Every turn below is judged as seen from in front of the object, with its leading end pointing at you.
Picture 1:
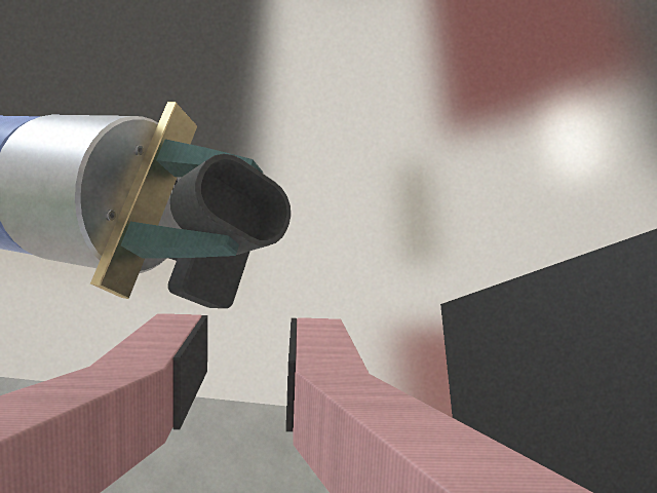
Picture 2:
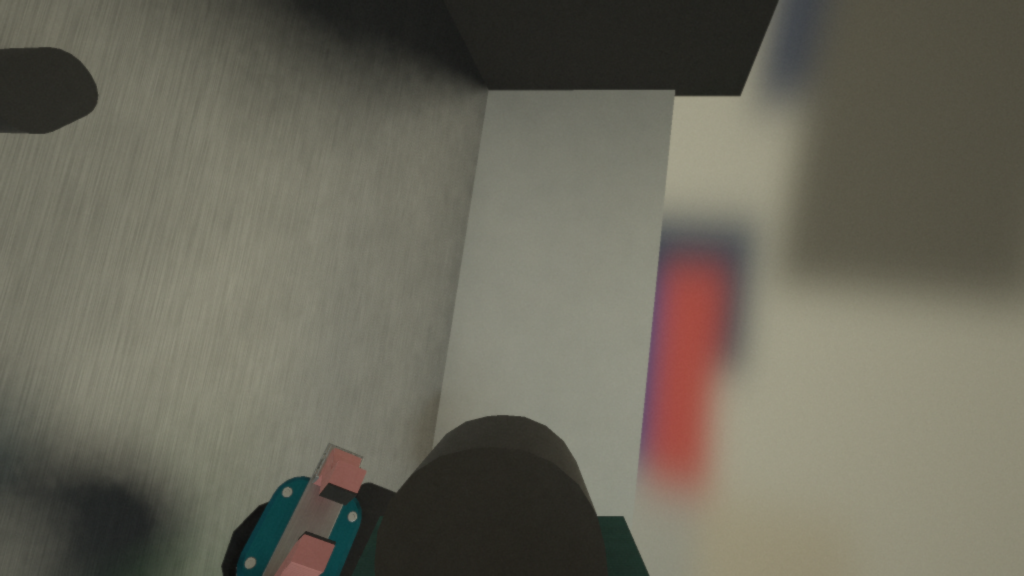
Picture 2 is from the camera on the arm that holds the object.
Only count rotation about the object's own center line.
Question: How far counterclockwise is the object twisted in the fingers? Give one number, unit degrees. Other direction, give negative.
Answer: -5
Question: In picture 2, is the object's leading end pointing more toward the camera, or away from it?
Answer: Away
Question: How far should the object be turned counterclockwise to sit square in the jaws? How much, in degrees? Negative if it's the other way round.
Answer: 5
